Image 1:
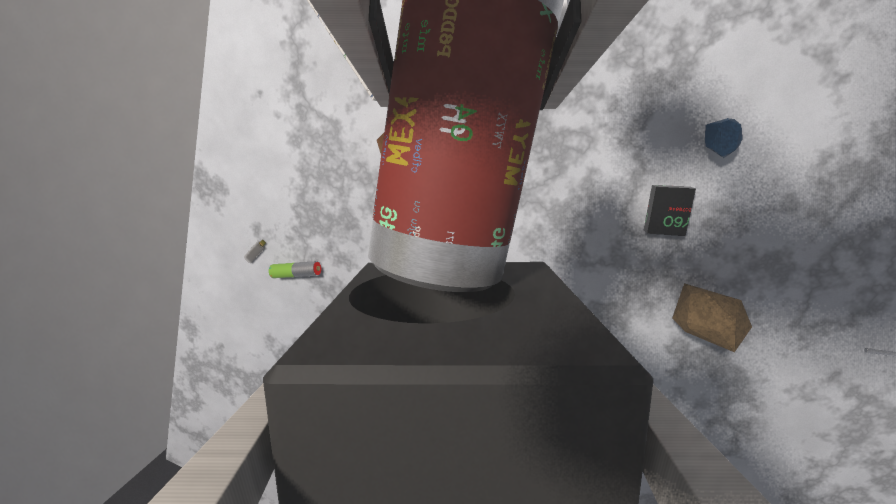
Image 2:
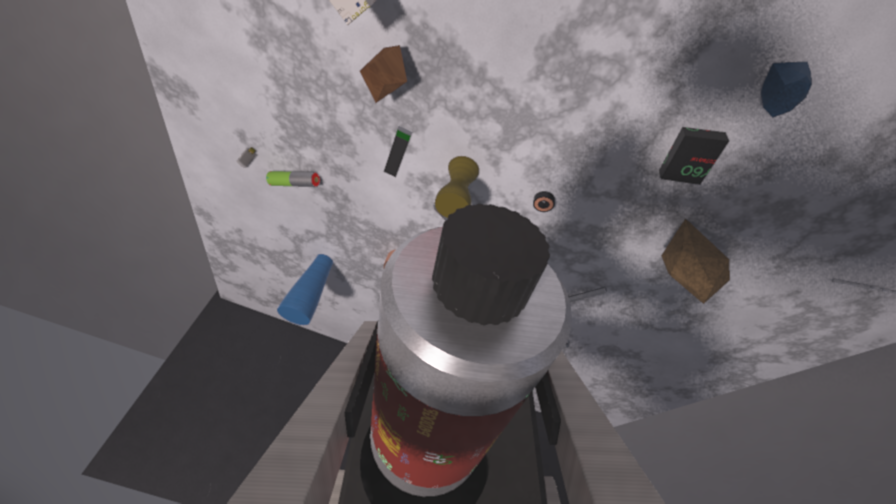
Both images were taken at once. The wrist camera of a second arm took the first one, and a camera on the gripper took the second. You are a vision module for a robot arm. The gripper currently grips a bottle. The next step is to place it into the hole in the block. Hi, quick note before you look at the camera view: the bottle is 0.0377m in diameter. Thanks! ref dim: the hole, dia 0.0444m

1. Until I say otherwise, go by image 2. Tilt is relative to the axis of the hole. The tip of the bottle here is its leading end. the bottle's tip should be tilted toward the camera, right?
yes
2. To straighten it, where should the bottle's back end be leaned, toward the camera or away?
It should be leaned away from the camera.
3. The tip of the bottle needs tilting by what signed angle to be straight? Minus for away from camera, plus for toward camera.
+3°
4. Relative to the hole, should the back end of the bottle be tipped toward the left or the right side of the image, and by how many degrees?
Toward the left side, 10 degrees
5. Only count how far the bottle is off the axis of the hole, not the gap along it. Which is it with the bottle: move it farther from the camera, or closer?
Move it closer to the camera, 4.4 mm.
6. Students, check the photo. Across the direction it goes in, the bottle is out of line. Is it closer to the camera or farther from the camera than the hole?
Farther
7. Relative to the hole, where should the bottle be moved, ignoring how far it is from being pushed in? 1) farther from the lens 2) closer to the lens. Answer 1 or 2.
2
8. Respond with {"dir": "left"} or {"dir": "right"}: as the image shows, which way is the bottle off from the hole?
{"dir": "right"}
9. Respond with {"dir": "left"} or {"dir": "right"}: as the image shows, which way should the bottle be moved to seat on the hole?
{"dir": "left"}
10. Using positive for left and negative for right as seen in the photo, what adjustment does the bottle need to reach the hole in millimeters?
+1.6 mm
